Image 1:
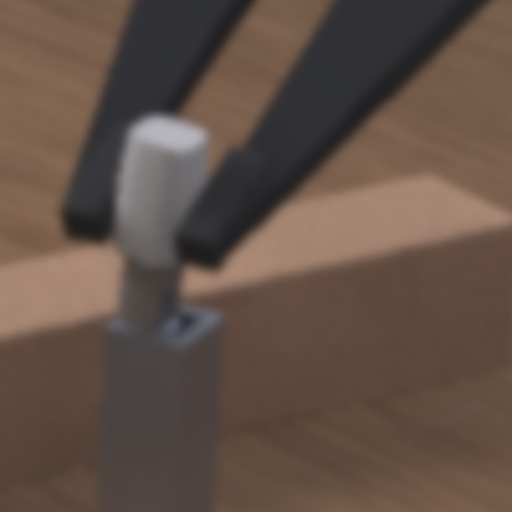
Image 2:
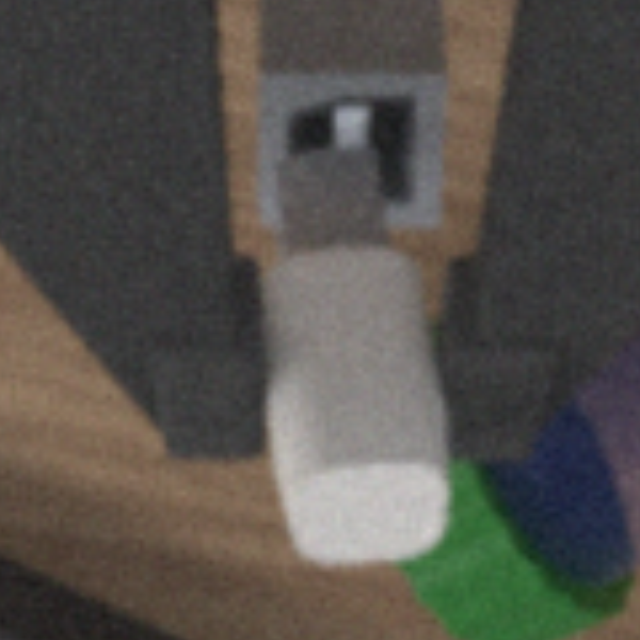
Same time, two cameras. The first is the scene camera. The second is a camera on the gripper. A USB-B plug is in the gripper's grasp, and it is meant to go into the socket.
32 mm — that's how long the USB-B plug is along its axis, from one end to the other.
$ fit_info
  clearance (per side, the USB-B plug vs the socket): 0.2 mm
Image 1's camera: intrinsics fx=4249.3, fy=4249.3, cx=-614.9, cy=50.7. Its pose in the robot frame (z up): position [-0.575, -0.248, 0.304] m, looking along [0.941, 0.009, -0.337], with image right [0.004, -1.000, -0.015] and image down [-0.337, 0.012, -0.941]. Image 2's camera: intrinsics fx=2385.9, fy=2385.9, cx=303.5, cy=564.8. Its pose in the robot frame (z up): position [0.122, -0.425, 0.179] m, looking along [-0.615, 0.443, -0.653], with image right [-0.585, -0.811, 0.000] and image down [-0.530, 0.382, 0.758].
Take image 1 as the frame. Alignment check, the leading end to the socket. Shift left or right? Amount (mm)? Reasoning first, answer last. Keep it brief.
Leading end at [144, 320], socket at [165, 320]
Gap along the axis ≈ 0.6 mm
Pushed straight in, it lands at [144, 324]
Its miss has a component of 20.3 px left
Scale that way ≈ 6.6 px/mm
Offset = 20.3 / 6.6 = 3.1 mm
Answer: 3.1 mm right
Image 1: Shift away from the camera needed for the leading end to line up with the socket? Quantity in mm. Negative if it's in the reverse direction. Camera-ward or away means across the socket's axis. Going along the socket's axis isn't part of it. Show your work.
Image 1: leading end at [144, 320], socket at [165, 320]
Image 2: leading end at [323, 187], socket at [351, 151]
Let g be the gap along the axis, d the offset away from image 1's camera, and s the offset to the right in image 1
s ≈ -3.1 mm
In image 1 it looks -0.2 mm out along the axis: 0.92 g + 0.39 d = -0.2
In image 2 it looks 2.6 mm out along the axis: 0.64 g - 0.71 d - 0.31 s = 2.6
Solving: g = 0.6 mm, d = -1.8 mm
Answer: 1.8
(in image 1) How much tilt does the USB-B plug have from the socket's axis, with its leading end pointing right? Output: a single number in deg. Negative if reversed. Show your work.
Leading end at [144, 320]
30 mm back along its center line: [167, 144]
If it were straight, that would be at [153, 138]
The difference has a component of 14.2 px right
At about 6.72 px/mm, that's 14.2 / 6.72 = 2.1 mm
Its back end leans asin(2.1 / 30) = 4° that way, so its leading end points left
Answer: -4
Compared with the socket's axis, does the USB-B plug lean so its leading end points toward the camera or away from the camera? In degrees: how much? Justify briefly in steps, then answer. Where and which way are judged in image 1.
If it were straight, the USB-B plug would be seen about 67° from end-on
It's seen about 63° from end-on
Its back end leans 67 - 63 = 4° toward the camera, so its leading end points away from the camera
Answer: 4° away
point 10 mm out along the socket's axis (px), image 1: [168, 261]
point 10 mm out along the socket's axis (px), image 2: [353, 243]
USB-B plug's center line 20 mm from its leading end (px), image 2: [351, 383]
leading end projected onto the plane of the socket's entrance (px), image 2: [323, 182]
